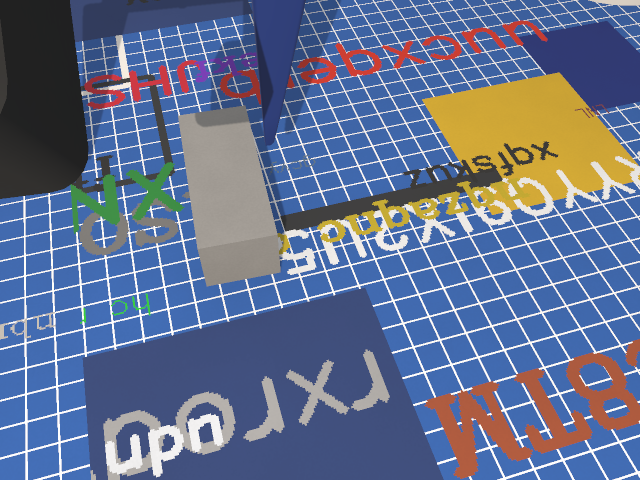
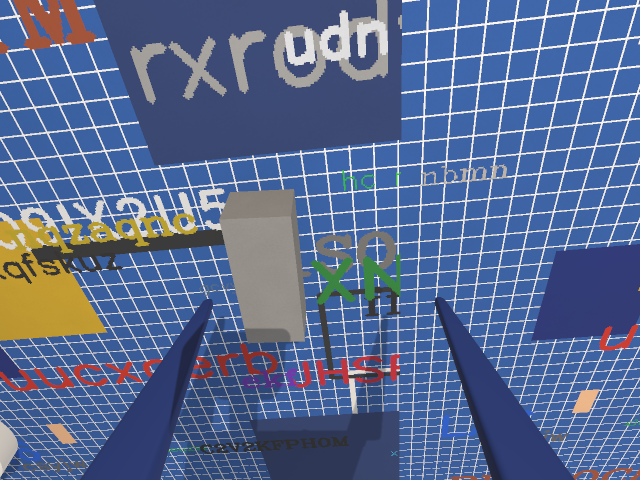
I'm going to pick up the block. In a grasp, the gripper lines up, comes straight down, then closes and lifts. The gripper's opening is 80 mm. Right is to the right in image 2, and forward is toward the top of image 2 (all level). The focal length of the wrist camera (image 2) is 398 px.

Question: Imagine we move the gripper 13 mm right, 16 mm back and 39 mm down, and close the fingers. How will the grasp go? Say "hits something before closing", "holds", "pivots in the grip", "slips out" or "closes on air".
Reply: hits something before closing

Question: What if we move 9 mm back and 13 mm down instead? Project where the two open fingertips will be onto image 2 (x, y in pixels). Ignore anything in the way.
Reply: (223, 295) and (423, 294)

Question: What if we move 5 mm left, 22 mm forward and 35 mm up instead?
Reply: (147, 333) and (460, 330)
